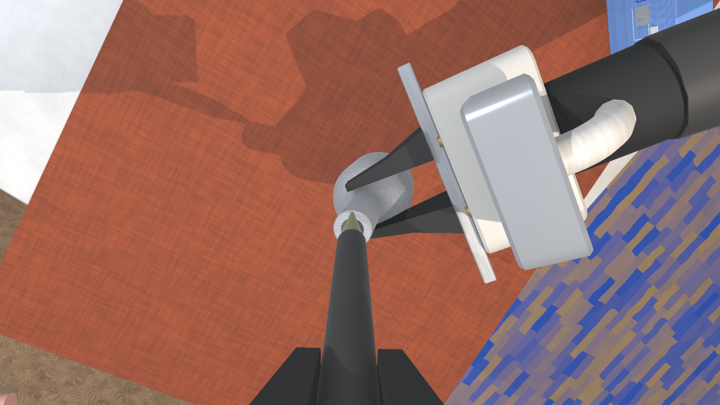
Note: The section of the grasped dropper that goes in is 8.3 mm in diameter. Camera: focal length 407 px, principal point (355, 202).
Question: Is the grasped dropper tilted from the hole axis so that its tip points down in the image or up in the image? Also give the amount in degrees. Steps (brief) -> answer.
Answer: Tip at (352, 213)
50 mm back along its center line: (351, 259)
If it were straight, that would be at (318, 262)
The difference has a component of 3.7 px up in the image
At about 3.35 px/mm, that's 3.7 / 3.35 = 1.1 mm
Its back end leans asin(1.1 / 50) = 1° that way, so its tip points down in the image
So: down, 1°
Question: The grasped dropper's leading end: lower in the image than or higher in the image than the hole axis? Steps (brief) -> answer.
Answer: Tip at (352, 213), hole at (352, 229)
Gap along the axis ≈ 1.6 mm
Pushed straight in, it lands at (352, 212)
Its miss has a component of 16.9 px up in the image
Scale that way ≈ 2.38 px/mm
Offset = 16.9 / 2.38 = 7.1 mm
So: higher
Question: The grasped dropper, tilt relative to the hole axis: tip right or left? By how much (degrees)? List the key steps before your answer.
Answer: Tip at (352, 213)
50 mm back along its center line: (351, 259)
If it were straight, that would be at (318, 262)
The difference has a component of 32.5 px right
At about 3.51 px/mm, that's 32.5 / 3.51 = 9.3 mm
Its back end leans asin(9.3 / 50) = 11° that way, so its tip points left
So: left, 11°
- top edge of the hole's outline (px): (352, 218)
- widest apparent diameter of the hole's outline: 23 px
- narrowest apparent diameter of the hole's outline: 22 px
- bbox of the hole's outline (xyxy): [340, 218, 363, 240]
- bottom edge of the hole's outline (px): (352, 240)
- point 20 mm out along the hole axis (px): (341, 246)
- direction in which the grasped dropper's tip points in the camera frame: [0.00, -0.23, 0.97]
